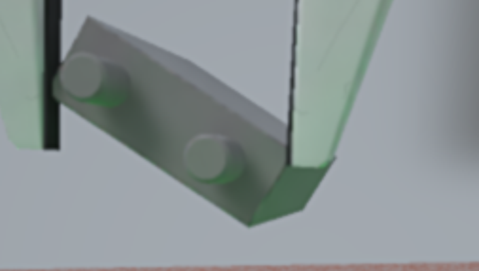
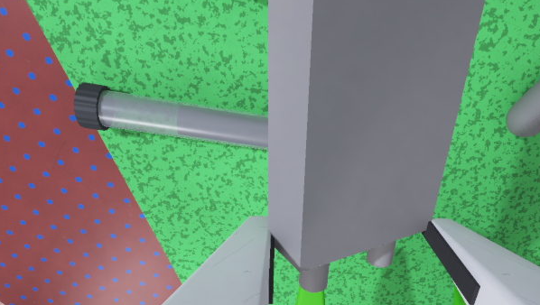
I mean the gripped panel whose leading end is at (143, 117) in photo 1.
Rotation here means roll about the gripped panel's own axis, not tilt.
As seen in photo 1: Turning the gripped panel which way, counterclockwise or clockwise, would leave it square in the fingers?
counterclockwise

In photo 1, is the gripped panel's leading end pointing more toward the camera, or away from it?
toward

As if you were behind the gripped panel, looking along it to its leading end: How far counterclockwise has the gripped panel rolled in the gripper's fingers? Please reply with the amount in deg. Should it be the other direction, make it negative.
+29

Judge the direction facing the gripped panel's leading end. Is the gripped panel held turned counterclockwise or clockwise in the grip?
clockwise
